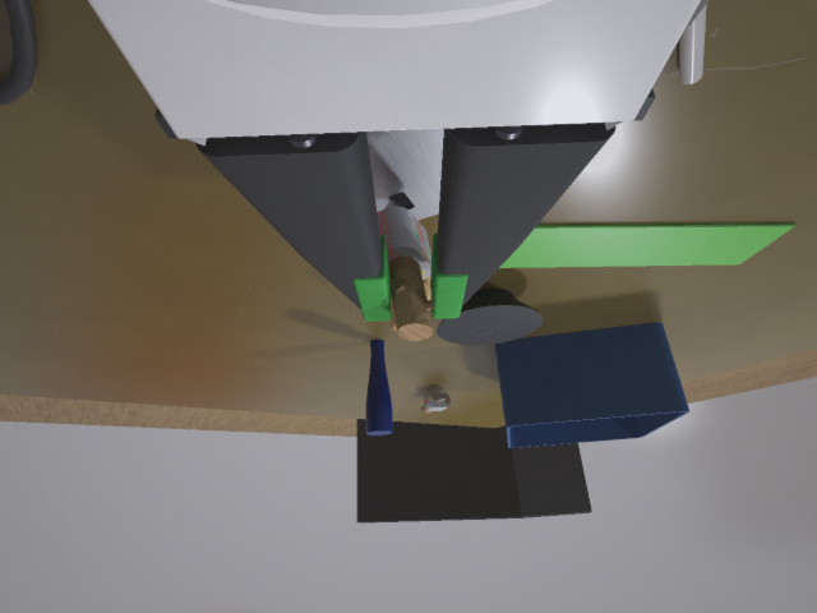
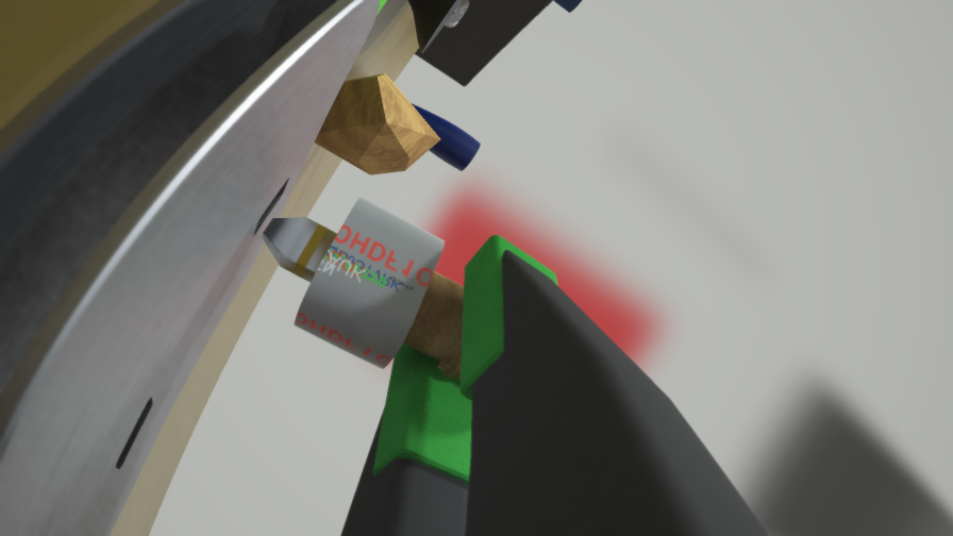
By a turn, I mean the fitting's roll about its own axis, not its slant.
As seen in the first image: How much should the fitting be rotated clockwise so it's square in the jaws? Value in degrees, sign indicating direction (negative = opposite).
27
